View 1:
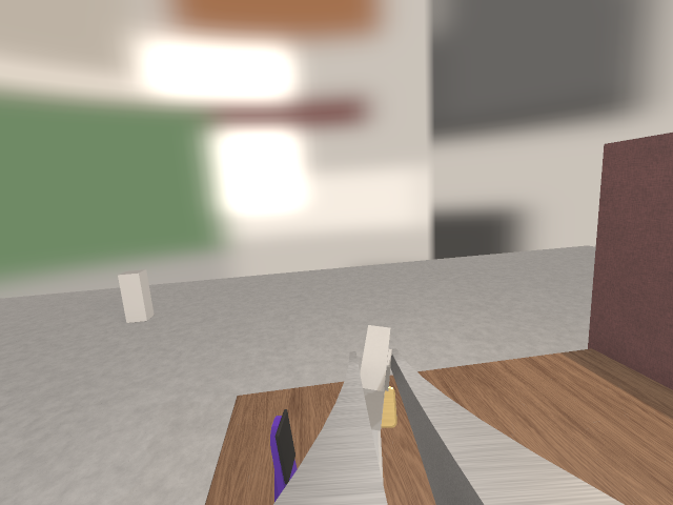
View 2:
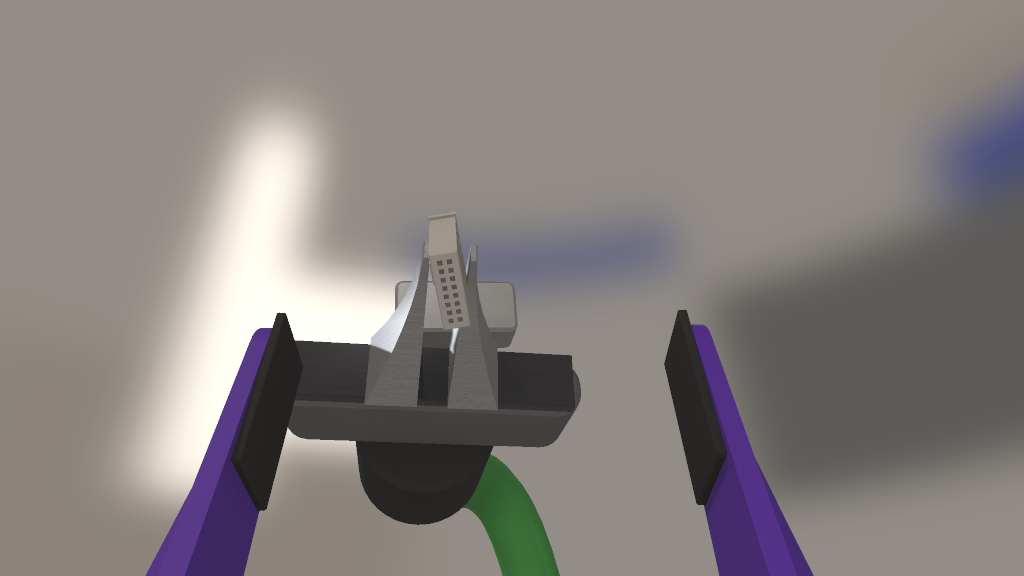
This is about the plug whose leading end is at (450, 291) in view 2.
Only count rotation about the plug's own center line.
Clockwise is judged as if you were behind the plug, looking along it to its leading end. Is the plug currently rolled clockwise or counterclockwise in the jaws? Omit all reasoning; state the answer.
Clockwise
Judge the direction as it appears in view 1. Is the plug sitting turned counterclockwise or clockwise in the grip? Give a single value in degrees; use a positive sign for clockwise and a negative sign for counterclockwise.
14
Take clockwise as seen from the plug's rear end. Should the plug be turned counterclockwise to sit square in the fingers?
Yes
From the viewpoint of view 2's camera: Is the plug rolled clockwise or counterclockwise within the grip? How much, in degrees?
Counterclockwise, 14 deg
